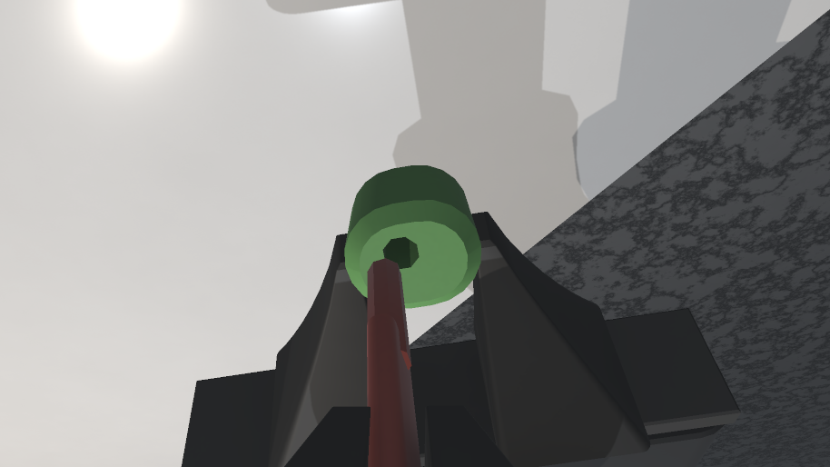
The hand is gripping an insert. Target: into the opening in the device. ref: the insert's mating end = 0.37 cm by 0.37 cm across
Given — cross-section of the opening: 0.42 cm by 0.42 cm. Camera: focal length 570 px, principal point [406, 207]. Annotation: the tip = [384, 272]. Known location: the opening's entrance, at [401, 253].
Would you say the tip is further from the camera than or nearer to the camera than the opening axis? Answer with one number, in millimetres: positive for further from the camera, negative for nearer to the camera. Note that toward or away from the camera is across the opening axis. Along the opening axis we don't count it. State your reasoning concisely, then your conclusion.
Tip at [384, 272], opening at [401, 253]
Gap along the axis ≈ 4.0 mm
Pushed straight in, it lands at [384, 256]
Its miss has a component of 3.4 px further from the camera
Scale that way ≈ 7.32 px/mm
Offset = 3.4 / 7.32 = 0.5 mm
Answer: 0.5
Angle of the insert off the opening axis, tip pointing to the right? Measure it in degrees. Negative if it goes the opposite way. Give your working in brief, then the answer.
Tip at [384, 272]
20 mm back along its center line: [391, 393]
If it were straight, that would be at [380, 386]
The difference has a component of 11.6 px to the right
At about 11.92 px/mm, that's 11.6 / 11.92 = 1.0 mm
Its tail end leans asin(1.0 / 20) = 3° that way, so its tip points to the left
Answer: -3
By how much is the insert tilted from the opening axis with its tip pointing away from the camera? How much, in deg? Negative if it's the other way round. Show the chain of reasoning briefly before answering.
Tip at [384, 272]
20 mm back along its center line: [391, 393]
If it were straight, that would be at [380, 386]
The difference has a component of 7.2 px further from the camera
At about 9.66 px/mm, that's 7.2 / 9.66 = 0.7 mm
Its tail end leans asin(0.7 / 20) = 2° that way, so its tip points nearer to the camera
Answer: -2
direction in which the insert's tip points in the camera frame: [-0.07, -0.40, 0.91]
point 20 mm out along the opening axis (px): [403, 352]
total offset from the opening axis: 2.1 mm
